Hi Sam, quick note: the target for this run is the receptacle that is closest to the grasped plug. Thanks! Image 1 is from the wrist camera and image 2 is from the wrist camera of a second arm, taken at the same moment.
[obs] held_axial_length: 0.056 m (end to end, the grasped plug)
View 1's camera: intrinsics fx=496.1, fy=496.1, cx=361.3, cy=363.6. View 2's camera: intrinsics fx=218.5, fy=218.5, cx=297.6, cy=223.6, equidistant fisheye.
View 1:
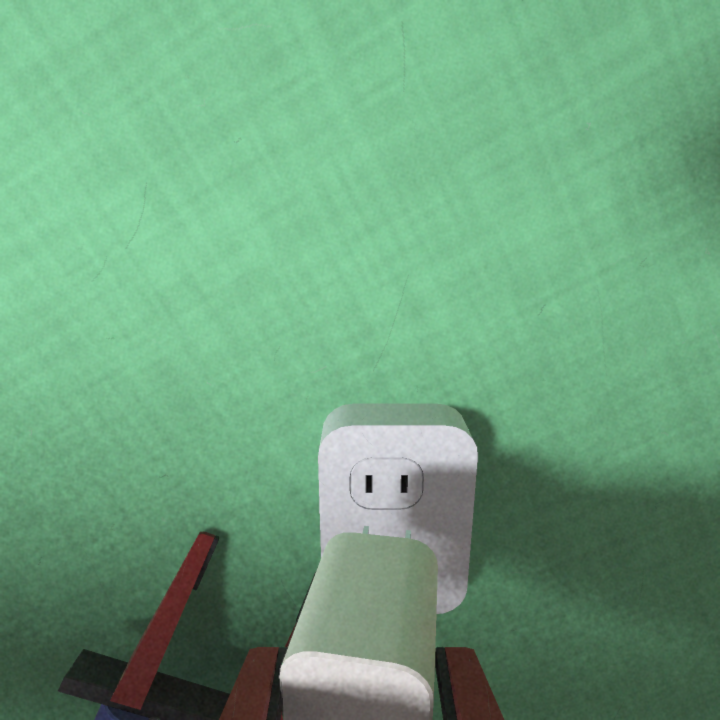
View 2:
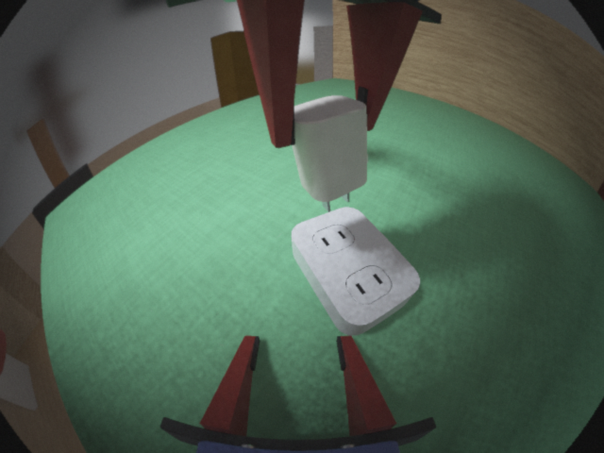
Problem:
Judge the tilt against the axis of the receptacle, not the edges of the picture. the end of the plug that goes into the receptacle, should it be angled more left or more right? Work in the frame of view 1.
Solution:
left
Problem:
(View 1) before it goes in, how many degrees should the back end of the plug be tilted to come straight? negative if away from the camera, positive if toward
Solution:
-2°
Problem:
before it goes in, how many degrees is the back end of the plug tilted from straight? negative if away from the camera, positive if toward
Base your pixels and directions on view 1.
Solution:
+2°
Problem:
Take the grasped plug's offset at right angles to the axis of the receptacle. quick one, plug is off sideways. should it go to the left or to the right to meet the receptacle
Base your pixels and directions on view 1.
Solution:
to the right
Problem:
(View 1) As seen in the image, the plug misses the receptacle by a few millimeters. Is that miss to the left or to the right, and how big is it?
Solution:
To the left, 1 mm
